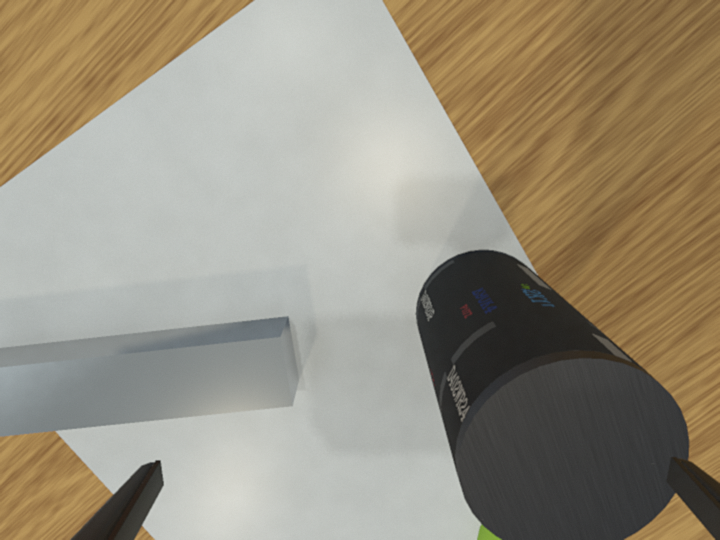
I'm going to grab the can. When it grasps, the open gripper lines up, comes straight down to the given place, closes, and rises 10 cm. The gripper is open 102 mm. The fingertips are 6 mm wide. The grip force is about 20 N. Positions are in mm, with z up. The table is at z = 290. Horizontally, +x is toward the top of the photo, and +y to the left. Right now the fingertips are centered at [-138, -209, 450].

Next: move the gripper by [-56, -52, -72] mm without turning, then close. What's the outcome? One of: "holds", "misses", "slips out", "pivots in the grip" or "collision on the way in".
slips out

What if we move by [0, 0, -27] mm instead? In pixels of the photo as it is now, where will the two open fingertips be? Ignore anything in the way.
[202, 402] and [607, 399]
